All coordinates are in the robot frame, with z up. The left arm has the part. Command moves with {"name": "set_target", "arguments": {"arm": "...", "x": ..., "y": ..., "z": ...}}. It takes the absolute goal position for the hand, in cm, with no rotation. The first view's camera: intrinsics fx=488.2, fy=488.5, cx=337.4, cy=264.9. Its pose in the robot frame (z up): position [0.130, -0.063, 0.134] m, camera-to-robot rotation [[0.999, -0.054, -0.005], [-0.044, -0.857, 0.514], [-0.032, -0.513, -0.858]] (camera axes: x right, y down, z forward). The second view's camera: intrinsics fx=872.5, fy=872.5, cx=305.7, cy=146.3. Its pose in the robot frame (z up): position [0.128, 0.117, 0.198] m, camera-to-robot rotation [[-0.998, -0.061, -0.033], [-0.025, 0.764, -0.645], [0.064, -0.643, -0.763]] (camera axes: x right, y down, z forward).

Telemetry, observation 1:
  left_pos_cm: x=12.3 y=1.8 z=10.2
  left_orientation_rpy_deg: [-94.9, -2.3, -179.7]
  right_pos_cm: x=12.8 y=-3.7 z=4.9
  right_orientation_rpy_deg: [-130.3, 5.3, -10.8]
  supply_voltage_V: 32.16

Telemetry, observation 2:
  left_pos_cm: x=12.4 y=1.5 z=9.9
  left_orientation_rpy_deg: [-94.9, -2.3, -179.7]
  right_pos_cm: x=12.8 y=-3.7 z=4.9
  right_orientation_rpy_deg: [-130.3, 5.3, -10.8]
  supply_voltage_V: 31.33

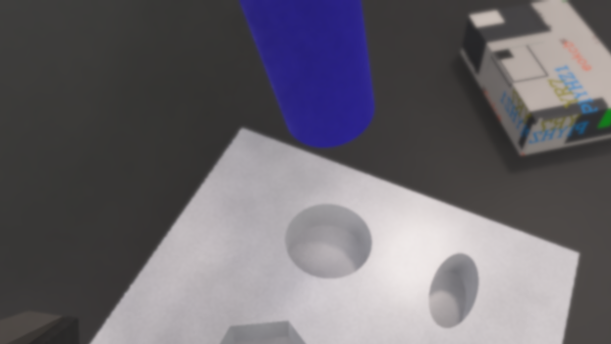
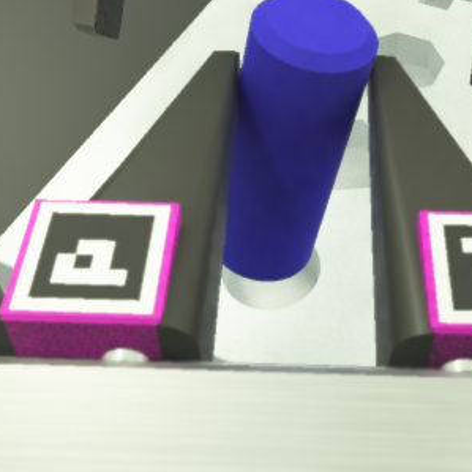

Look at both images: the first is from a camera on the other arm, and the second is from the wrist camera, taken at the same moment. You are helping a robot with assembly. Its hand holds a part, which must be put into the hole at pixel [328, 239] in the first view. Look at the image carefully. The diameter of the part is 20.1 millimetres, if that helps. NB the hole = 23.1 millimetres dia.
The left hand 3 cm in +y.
{"name": "set_target", "arguments": {"arm": "left", "x": 12.4, "y": 4.5, "z": 9.9}}
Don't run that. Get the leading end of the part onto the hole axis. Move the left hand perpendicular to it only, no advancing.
{"name": "set_target", "arguments": {"arm": "left", "x": 12.5, "y": 0.0, "z": 9.8}}
